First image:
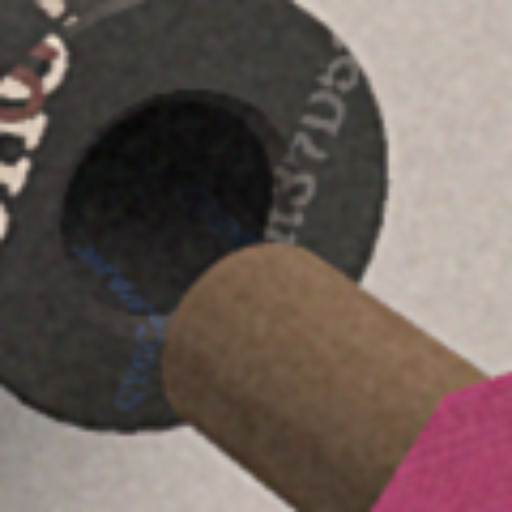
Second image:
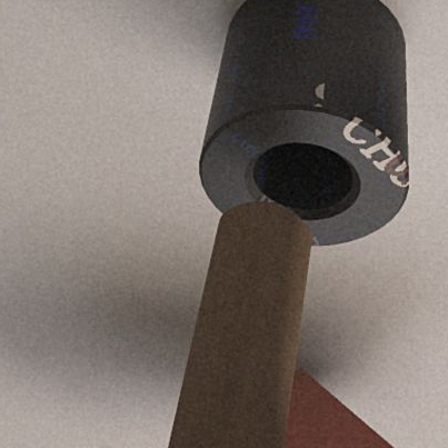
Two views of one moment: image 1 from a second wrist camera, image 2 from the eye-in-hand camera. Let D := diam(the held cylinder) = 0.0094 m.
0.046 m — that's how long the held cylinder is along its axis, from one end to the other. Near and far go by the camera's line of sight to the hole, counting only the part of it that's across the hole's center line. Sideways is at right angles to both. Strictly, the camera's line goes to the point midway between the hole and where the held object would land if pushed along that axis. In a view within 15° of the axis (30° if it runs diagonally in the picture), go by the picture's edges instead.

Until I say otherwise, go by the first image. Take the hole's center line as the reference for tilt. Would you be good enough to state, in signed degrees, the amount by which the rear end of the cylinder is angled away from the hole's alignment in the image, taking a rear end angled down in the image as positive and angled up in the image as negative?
-4°

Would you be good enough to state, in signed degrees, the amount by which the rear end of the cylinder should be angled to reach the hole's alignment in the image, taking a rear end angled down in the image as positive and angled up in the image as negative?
+4°

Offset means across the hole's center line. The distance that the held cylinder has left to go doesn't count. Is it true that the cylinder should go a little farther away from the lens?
No

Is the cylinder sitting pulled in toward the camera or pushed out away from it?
Pushed out away from the camera, 2.7 mm.

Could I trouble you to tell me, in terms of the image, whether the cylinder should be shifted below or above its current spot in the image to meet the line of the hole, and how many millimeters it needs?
Above, 1.8 mm

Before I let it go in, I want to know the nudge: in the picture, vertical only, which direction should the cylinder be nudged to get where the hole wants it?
Up

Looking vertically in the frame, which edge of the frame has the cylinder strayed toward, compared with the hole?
The bottom edge

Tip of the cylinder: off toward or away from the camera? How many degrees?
Toward, 4°
